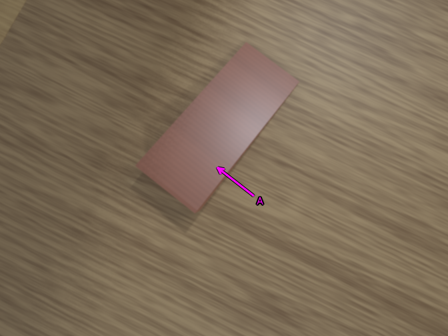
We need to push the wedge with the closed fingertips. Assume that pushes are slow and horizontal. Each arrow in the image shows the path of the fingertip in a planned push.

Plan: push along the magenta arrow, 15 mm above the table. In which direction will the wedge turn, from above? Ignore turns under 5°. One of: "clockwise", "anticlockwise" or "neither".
clockwise
